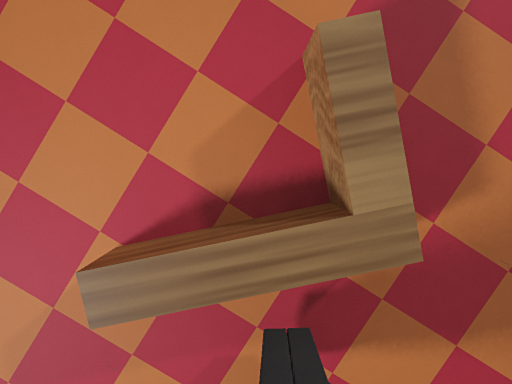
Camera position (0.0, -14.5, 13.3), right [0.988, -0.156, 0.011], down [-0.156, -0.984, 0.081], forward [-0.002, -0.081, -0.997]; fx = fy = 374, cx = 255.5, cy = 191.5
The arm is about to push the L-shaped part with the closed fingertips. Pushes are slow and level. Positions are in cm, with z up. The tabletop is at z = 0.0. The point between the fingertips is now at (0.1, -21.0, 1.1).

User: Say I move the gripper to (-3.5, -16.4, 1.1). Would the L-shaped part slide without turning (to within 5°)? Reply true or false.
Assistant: false
